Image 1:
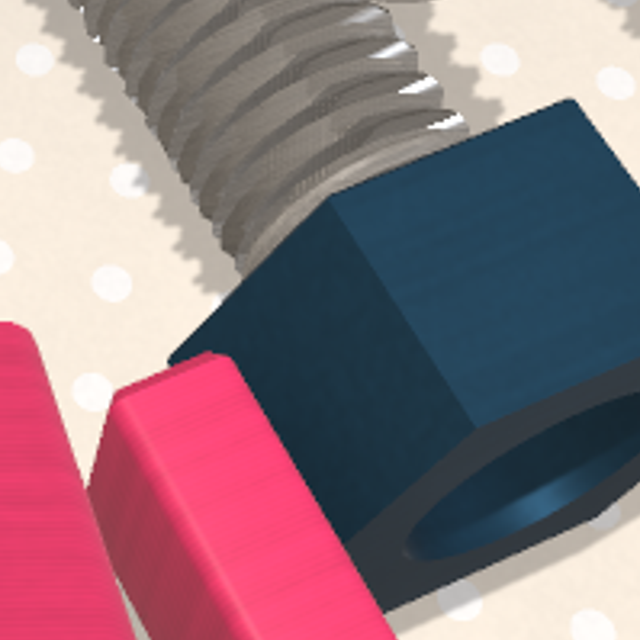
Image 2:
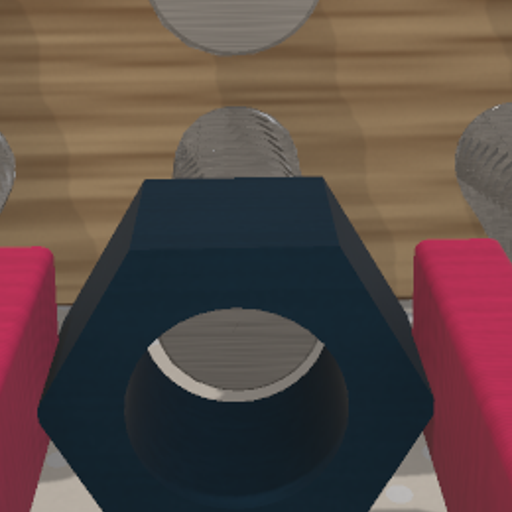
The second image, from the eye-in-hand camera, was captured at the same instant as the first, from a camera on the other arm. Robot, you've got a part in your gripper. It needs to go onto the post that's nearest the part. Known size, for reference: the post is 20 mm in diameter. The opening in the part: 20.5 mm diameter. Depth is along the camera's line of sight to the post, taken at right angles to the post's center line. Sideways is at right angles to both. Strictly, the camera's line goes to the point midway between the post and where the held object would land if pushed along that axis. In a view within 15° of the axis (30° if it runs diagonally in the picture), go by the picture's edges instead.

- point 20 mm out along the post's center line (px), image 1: [533, 477]
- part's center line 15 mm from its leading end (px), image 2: [236, 398]
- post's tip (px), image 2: [238, 316]
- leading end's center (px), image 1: [399, 260]
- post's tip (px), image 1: [370, 227]
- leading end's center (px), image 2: [235, 316]
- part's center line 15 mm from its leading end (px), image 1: [524, 450]
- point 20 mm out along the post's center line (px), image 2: [241, 424]
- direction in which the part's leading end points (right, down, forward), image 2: [-0.02, -0.21, 0.98]
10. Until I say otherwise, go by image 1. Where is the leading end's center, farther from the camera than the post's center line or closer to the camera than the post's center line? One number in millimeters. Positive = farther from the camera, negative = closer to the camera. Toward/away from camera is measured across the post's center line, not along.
-2
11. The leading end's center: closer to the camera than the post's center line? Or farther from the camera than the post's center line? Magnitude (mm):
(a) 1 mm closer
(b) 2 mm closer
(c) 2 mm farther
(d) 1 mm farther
b
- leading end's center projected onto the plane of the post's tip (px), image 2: [235, 300]
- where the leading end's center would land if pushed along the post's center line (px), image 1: [370, 216]
